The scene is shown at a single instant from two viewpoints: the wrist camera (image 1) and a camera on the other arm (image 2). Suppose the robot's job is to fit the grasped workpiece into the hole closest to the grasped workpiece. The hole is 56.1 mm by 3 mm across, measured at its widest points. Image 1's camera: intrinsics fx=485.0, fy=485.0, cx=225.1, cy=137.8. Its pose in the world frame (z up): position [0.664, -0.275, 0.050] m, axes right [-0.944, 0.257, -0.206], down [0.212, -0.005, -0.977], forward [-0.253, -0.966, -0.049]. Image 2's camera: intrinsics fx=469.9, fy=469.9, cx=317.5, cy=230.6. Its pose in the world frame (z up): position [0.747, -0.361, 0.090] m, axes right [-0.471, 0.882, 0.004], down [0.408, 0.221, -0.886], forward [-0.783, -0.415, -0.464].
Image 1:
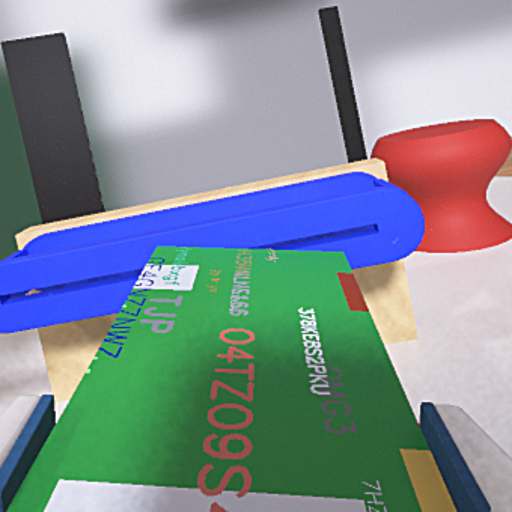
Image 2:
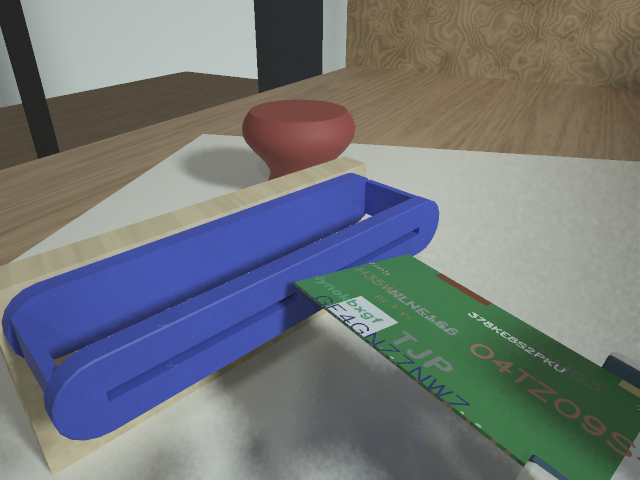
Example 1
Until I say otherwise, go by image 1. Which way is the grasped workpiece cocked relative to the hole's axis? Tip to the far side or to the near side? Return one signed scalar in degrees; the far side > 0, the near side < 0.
-5

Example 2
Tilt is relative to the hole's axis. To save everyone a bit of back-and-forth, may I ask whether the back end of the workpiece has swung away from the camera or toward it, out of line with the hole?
Away

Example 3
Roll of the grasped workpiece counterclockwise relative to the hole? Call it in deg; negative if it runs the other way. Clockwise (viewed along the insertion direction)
-12

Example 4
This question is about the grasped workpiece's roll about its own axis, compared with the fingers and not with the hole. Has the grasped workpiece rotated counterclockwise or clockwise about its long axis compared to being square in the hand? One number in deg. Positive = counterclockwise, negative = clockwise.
0

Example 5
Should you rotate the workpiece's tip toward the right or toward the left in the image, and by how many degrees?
Toward the left, 2°

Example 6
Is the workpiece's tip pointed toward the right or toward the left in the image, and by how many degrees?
Toward the right, 2°
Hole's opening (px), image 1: [283, 246]
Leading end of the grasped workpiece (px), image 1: [249, 250]
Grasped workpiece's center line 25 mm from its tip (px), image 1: [246, 289]
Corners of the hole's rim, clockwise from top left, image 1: [190, 259], [377, 223], [379, 233], [192, 268]
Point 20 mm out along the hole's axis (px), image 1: [288, 268]
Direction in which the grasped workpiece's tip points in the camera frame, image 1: [0.07, -0.15, 0.99]
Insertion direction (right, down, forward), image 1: [0.05, -0.06, 1.00]
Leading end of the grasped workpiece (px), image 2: [357, 267]
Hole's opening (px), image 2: [369, 256]
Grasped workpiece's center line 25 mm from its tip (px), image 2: [419, 308]
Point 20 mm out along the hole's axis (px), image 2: [418, 280]
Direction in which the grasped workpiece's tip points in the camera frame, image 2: [-0.66, -0.43, 0.62]
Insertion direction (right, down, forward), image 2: [-0.69, -0.34, 0.64]
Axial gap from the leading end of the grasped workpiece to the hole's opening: 0.0035 m
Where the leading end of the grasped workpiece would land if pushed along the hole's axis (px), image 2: [349, 262]
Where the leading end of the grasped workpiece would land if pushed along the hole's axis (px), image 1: [249, 246]

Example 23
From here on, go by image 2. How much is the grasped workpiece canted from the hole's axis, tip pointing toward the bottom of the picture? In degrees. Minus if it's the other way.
-5

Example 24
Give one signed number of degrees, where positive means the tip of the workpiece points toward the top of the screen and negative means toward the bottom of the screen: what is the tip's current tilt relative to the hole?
5

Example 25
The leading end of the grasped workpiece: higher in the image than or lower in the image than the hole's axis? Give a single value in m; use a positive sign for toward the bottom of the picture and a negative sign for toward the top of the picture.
0.0048

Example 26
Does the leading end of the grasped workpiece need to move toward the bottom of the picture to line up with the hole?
No
